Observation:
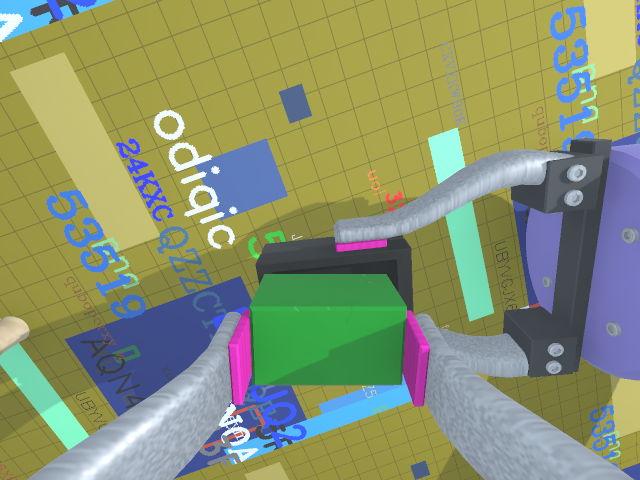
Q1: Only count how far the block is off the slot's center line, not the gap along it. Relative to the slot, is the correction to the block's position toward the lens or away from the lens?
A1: Away from the lens
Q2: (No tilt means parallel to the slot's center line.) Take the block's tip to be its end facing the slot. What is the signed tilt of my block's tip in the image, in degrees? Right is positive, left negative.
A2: -2°
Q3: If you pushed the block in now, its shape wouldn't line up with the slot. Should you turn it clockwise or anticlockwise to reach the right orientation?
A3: Turn it anticlockwise.
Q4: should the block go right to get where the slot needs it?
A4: yes
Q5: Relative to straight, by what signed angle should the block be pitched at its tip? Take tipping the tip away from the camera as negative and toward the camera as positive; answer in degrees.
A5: +6°
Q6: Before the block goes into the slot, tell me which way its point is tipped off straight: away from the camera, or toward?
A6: Away
